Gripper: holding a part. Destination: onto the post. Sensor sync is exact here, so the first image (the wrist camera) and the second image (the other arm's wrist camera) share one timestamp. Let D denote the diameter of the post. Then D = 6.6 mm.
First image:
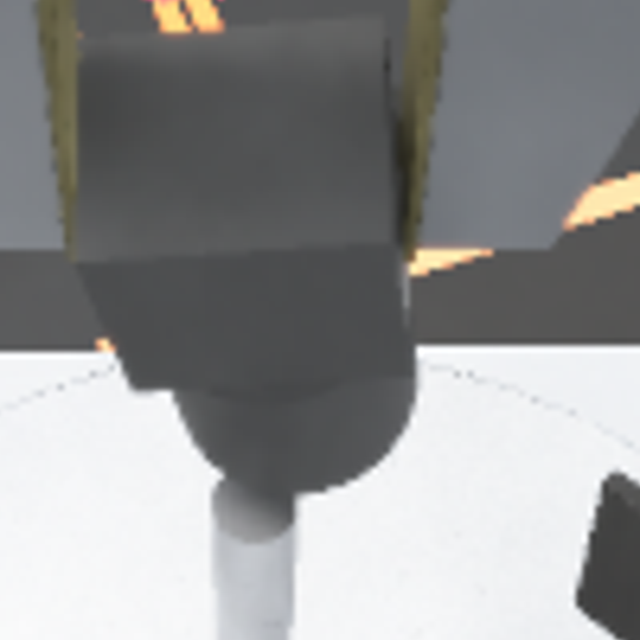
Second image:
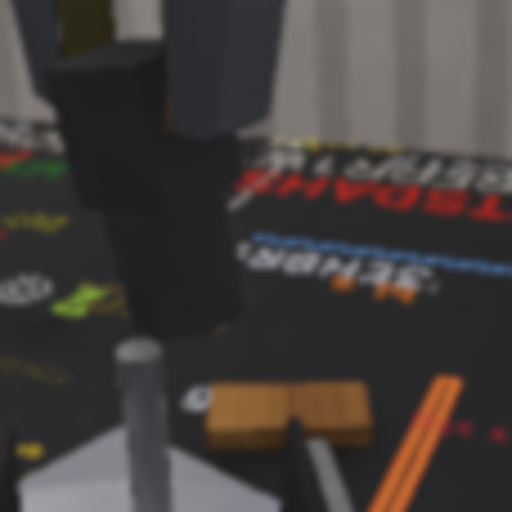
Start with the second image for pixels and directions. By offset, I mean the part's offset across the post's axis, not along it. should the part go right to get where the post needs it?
no
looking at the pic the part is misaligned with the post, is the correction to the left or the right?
to the left
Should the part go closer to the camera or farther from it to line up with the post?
Closer
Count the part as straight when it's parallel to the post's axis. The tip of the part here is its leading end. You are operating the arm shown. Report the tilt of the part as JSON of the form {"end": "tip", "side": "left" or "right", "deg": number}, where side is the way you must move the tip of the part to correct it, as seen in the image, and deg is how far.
{"end": "tip", "side": "left", "deg": 9}
